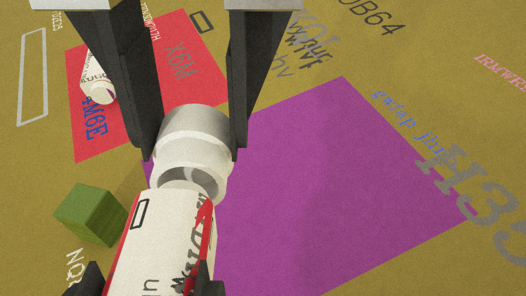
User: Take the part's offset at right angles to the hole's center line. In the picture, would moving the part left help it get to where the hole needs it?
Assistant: No
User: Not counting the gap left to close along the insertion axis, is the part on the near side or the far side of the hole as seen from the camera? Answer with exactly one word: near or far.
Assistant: far
